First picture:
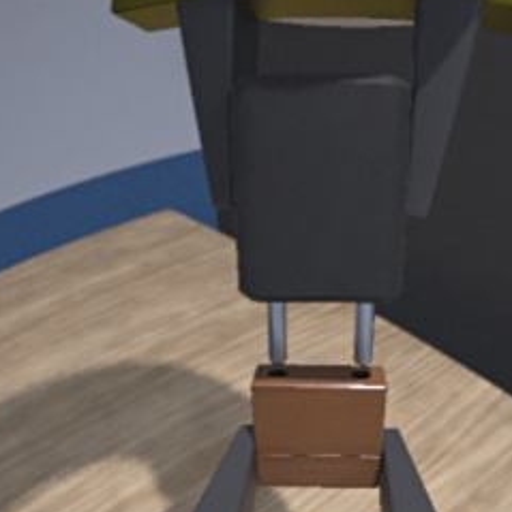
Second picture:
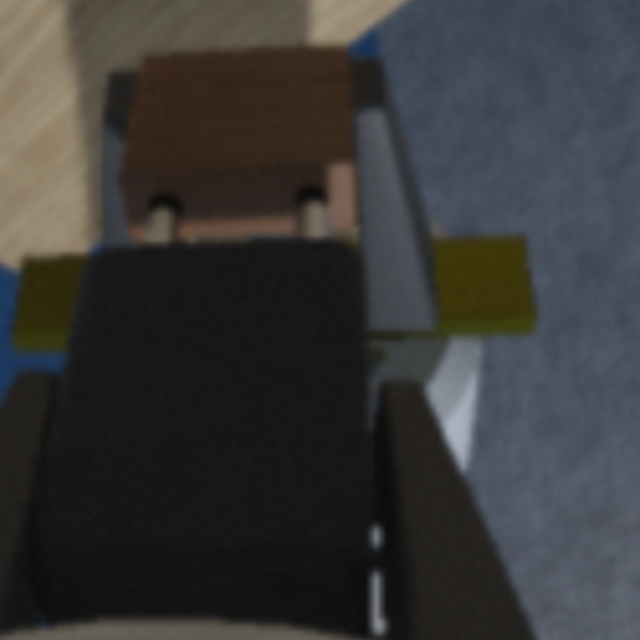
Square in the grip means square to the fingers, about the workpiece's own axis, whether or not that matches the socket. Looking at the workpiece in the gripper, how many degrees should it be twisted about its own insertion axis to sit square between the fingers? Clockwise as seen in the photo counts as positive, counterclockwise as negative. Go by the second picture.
7°
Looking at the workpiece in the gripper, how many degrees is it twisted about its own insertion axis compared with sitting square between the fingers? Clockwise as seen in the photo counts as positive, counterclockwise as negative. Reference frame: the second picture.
-7°
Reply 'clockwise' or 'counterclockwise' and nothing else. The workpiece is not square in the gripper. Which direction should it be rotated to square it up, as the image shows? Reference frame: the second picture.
clockwise
